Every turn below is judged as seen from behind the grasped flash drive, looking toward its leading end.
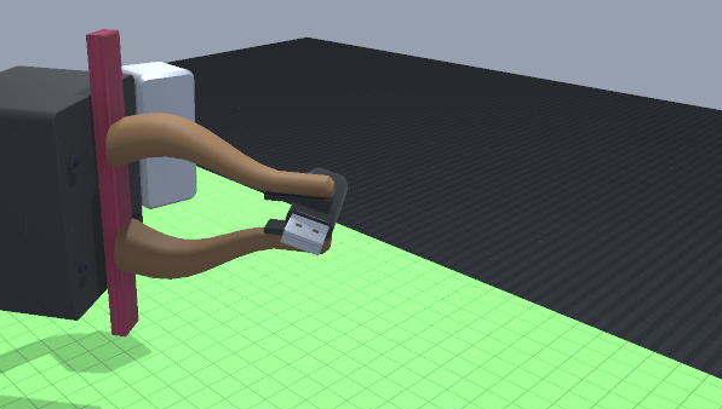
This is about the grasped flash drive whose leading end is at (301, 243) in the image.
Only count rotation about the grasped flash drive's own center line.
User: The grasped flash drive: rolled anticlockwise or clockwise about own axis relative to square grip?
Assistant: anticlockwise
